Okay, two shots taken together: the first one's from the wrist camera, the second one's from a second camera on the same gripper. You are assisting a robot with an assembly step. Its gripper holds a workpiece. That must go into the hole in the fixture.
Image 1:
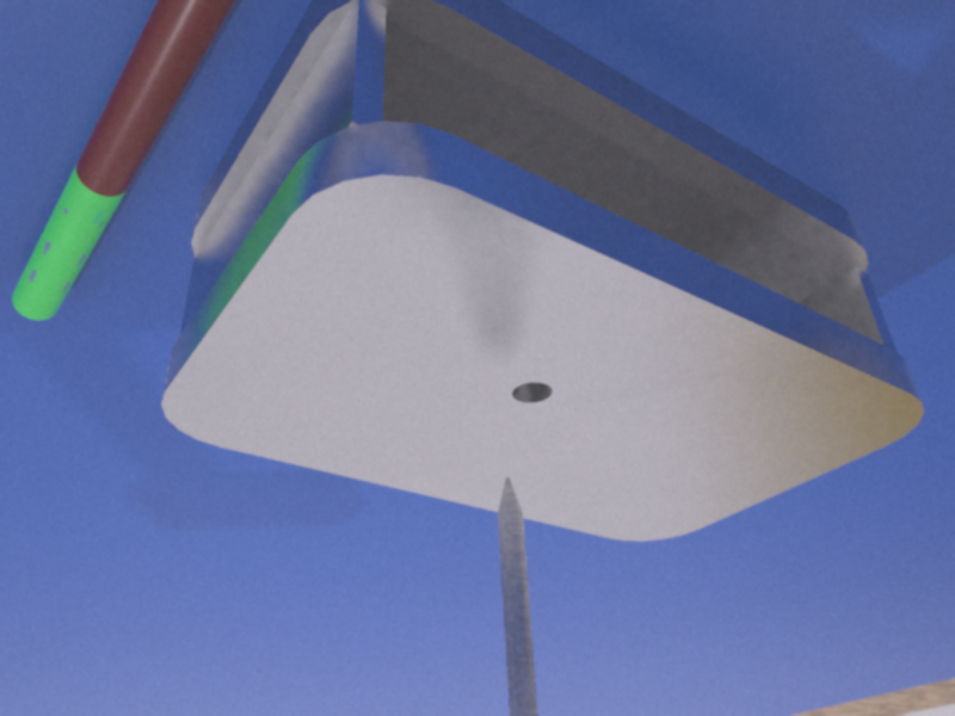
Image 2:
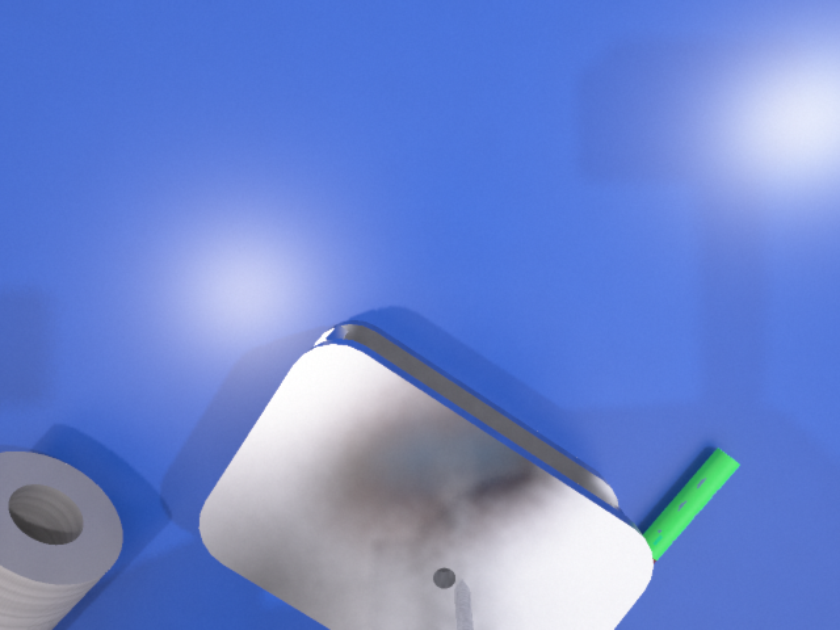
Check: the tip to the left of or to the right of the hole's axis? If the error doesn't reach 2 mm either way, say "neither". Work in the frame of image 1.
left

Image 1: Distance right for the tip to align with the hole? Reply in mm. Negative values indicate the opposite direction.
3.7

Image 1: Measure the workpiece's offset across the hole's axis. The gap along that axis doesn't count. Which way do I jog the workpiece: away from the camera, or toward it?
toward

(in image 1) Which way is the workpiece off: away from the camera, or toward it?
away

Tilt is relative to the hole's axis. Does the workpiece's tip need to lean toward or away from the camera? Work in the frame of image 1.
It needs to lean away from the camera.

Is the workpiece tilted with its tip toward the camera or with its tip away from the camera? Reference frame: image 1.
It's tilted 4° with its tip toward the camera.
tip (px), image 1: (507, 477)
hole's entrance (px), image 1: (532, 392)
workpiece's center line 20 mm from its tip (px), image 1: (519, 654)
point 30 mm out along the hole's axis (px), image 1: (554, 651)
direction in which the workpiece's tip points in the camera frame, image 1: [-0.05, -0.87, 0.49]
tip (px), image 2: (461, 579)
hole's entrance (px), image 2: (444, 578)
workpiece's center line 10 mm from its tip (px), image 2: (463, 607)
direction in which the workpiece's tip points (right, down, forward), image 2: [0.02, -0.09, 1.00]
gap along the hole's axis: 8.6 mm
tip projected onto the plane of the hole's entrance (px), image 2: (459, 556)
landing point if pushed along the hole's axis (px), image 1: (503, 414)
